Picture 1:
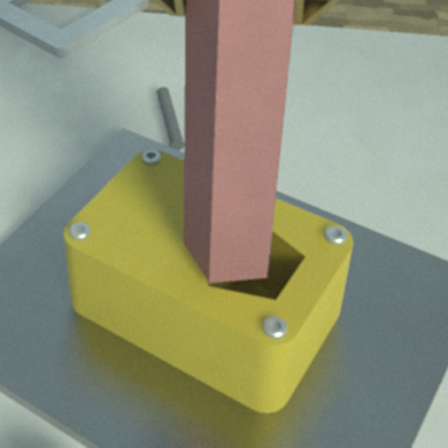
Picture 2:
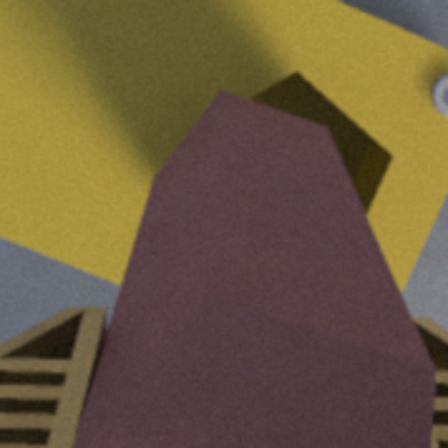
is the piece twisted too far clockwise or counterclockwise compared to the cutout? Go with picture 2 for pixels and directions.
counterclockwise
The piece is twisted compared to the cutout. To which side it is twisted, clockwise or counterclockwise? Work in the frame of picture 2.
Counterclockwise
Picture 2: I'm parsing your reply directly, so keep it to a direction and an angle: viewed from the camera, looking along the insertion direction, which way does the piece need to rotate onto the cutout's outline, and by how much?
clockwise 21.4°
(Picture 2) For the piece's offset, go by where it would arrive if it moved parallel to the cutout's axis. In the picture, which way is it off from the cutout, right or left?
left
